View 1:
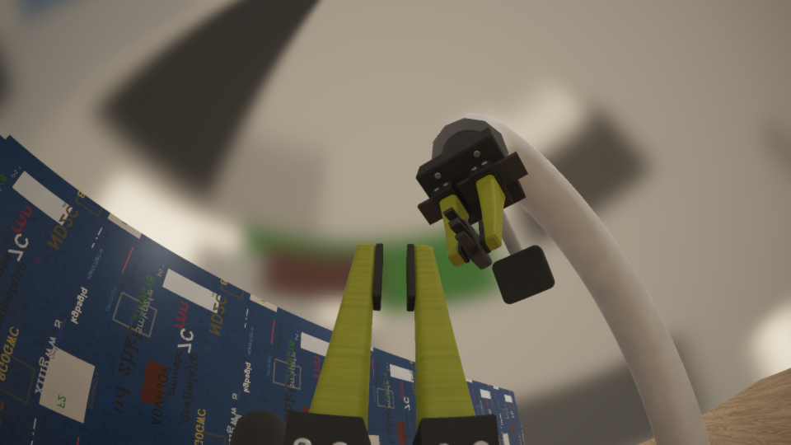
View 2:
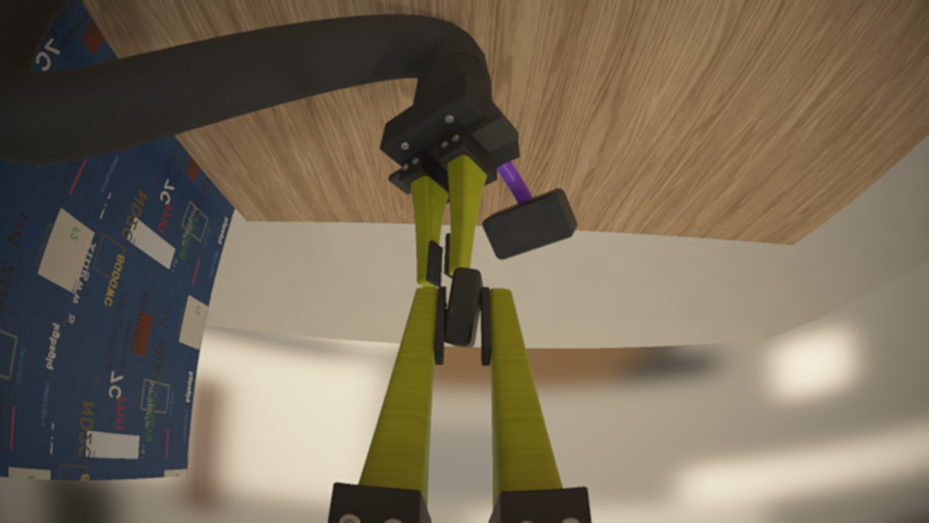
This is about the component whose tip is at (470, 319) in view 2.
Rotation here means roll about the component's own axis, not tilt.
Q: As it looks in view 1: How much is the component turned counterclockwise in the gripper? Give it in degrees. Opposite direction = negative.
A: 8
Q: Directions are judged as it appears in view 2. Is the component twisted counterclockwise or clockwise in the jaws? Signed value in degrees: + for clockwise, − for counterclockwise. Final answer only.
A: 8
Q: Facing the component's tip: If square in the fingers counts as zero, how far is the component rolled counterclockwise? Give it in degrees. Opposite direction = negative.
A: 8
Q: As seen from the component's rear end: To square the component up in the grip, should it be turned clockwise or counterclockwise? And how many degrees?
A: counterclockwise, 8°
